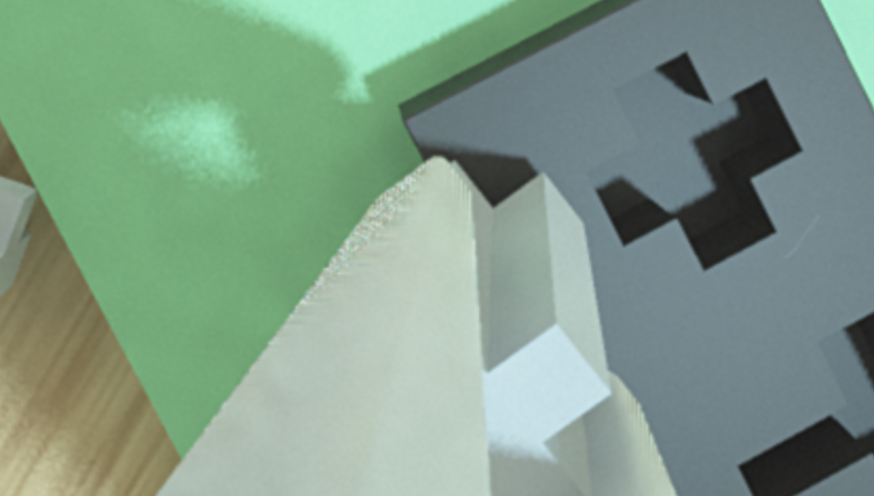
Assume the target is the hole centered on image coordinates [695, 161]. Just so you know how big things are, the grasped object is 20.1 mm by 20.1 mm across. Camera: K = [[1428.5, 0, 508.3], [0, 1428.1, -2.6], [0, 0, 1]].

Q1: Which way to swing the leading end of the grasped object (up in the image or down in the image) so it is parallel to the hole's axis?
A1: Down
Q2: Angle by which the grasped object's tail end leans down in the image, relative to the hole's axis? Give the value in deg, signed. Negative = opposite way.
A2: 8
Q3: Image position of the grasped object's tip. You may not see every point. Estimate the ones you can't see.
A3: x=486, y=253
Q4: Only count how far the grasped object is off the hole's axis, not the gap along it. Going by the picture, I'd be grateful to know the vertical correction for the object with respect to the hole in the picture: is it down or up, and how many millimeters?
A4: Up, 8.9 mm
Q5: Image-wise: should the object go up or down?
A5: Up
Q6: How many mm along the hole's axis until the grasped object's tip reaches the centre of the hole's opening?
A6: 3.2 mm
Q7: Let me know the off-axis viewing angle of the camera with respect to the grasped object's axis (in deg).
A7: 19°
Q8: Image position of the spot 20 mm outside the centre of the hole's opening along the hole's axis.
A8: x=744, y=189
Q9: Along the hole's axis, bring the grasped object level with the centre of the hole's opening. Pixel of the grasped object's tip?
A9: x=484, y=247
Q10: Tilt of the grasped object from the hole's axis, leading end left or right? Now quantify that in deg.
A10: Right, 6°
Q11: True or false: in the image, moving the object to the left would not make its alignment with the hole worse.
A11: False
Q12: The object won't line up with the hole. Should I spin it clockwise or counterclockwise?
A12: Spin it 11° clockwise.
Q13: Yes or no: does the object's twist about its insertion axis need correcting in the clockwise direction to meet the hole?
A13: Yes
